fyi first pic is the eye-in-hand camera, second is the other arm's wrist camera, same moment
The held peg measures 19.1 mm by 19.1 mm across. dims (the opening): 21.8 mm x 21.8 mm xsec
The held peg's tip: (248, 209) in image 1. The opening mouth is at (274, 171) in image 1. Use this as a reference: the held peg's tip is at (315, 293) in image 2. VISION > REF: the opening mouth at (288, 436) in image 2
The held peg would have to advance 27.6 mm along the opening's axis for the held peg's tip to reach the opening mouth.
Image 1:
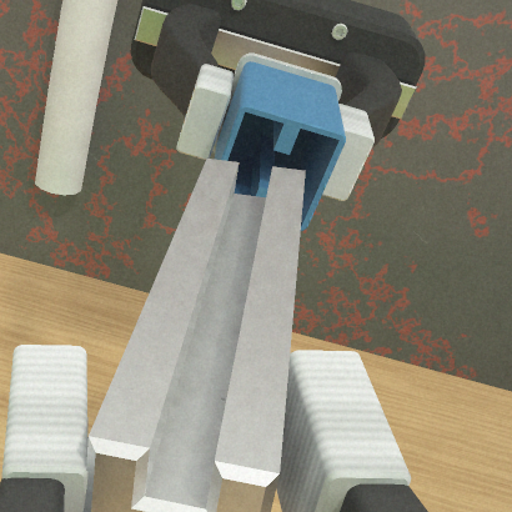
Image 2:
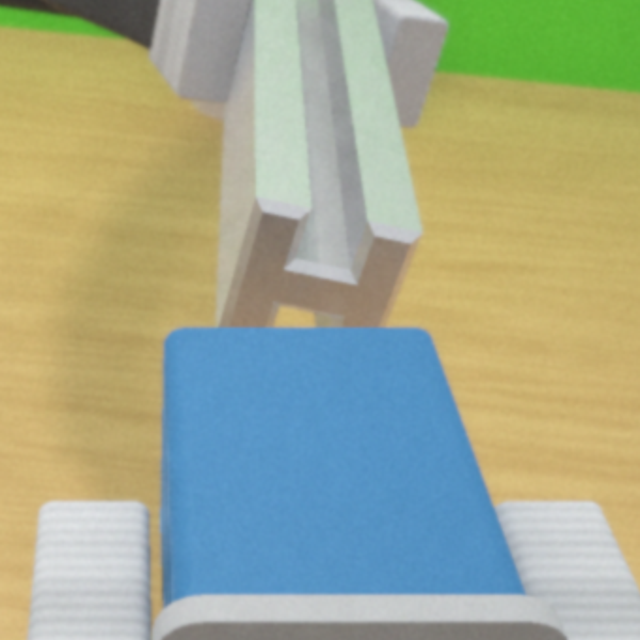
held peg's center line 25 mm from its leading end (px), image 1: (236, 257)
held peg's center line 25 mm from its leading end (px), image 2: (307, 194)
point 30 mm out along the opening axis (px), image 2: (263, 288)
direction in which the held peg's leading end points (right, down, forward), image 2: [-0.07, 0.66, -0.74]
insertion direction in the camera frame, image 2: [0.00, 0.64, -0.77]
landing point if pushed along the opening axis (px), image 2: (347, 430)
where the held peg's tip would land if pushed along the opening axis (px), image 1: (251, 161)
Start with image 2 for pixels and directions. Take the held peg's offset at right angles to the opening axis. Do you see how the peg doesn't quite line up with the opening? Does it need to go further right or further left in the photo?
It needs to go further left.
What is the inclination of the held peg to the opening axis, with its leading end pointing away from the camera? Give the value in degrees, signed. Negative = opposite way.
+1
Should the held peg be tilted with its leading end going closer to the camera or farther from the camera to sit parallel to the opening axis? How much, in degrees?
1 deg closer
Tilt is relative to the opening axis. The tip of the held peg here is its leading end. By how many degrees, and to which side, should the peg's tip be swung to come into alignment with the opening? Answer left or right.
5 degrees, right
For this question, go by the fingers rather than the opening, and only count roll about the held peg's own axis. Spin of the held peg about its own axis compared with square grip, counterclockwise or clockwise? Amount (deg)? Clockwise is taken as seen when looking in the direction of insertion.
1 deg clockwise
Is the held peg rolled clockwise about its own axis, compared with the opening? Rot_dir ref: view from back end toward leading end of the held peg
no
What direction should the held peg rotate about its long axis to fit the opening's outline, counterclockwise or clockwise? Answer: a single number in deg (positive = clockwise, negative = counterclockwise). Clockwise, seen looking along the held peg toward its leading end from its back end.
+11
